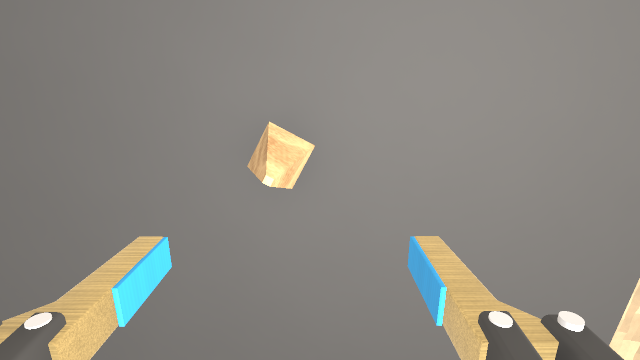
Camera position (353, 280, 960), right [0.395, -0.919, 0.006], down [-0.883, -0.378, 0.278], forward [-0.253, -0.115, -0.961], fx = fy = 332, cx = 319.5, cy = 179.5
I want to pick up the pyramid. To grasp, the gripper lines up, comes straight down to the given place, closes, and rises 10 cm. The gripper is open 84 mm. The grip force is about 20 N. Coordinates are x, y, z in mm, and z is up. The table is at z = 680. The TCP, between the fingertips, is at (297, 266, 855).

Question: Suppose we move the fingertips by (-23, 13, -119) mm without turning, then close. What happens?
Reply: A finger catches its edge, and pushes it aside.

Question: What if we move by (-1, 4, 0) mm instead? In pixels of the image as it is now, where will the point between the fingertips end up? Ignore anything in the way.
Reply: (277, 249)

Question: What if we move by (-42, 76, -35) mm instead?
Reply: (108, 231)

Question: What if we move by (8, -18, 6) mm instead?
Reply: (347, 259)

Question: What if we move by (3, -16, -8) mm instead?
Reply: (332, 249)

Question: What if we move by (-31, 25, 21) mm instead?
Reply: (172, 339)

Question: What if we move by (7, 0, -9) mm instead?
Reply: (298, 225)

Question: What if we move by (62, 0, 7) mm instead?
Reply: (368, 83)

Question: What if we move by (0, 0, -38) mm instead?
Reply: (296, 211)
